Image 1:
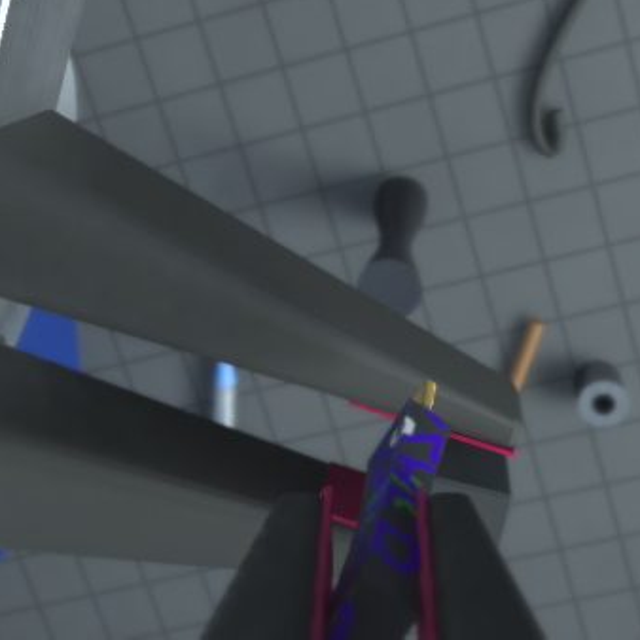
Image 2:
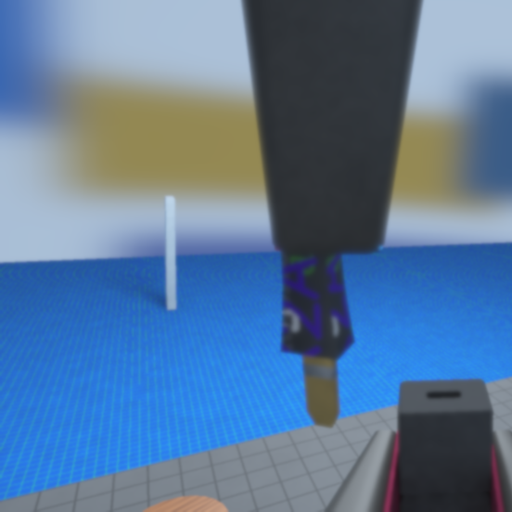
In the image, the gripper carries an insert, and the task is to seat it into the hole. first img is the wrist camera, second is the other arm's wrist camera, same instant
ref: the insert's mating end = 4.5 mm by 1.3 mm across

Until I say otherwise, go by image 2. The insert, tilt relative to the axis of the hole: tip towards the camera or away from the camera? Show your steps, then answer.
If it were straight, the insert would be seen about 59° from end-on
It's seen about 54° from end-on
Its tail end leans 59 - 54 = 5° towards the camera, so its tip points away from the camera
Answer: away
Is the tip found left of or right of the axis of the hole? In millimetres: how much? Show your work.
Tip at (324, 424), hole at (443, 394)
Gap along the axis ≈ 0.2 mm
Pushed straight in, it lands at (324, 426)
Its miss has a component of 119.9 px left
Scale that way ≈ 7.17 px/mm
Offset = 119.9 / 7.17 = 16.7 mm
Answer: left, 16.7 mm
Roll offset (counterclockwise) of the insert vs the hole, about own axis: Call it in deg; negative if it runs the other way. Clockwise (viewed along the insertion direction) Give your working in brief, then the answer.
Across its tip, its midline runs from (315, 423) to (333, 426)
Matched to the hole, that would run from (314, 425) to (334, 424)
So it's rolled about 18° clockwise
Answer: -18
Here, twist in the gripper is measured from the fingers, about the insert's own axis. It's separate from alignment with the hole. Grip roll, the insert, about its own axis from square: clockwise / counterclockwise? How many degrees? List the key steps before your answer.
Across its tip, its midline runs from (315, 423) to (333, 426)
Square in the fingers, that would run from (314, 426) to (334, 423)
So it's rolled about 31° clockwise
Answer: clockwise, 31°
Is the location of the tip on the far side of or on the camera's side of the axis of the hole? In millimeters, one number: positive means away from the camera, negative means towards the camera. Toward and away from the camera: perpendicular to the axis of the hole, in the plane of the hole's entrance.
-6.0
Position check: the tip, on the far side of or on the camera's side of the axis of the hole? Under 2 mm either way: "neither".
camera's side
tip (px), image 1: (422, 390)
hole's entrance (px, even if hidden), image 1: (453, 542)
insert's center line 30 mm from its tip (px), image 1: (378, 565)
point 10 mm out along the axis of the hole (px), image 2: (443, 330)
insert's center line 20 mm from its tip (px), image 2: (313, 282)
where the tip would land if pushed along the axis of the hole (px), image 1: (422, 389)
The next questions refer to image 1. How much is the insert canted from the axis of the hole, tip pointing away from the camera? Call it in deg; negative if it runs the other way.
1
